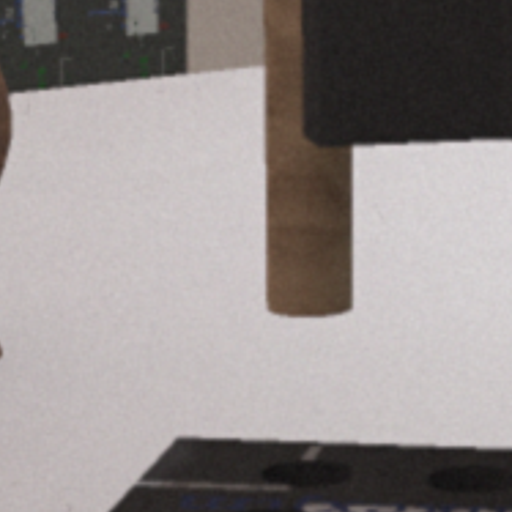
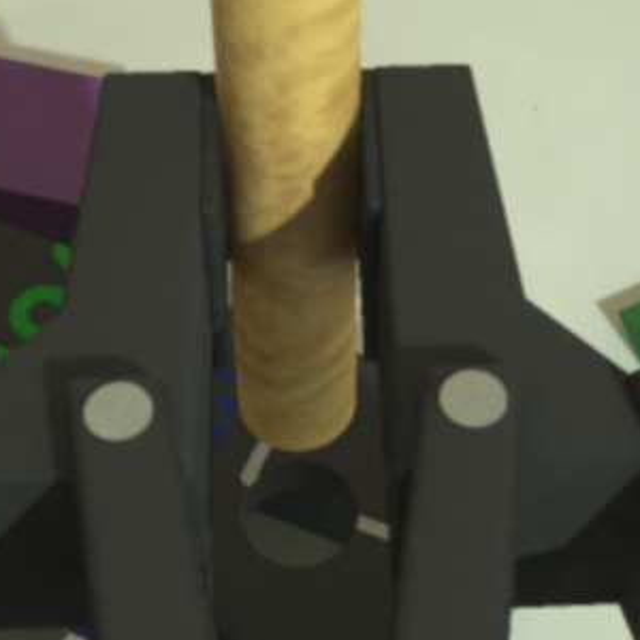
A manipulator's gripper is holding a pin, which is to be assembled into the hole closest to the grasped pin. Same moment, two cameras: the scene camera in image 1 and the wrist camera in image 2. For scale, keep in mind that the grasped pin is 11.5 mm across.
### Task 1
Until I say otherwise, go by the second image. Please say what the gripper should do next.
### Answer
It's lined up and straight, so push it straight in.
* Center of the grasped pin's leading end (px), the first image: (310, 307)
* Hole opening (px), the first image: (307, 473)
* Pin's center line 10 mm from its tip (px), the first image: (309, 233)
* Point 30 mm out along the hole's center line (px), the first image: (305, 253)
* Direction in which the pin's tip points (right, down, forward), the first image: [-0.01, 0.99, 0.16]
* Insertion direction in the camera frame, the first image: [-0.01, 0.99, 0.16]
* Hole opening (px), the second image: (300, 512)
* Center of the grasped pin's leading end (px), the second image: (297, 400)
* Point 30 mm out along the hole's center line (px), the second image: (296, 353)
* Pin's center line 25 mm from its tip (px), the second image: (292, 243)
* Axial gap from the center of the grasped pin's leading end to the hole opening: 22.6 mm
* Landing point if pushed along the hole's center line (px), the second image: (300, 516)
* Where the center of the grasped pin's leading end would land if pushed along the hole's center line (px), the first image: (311, 473)
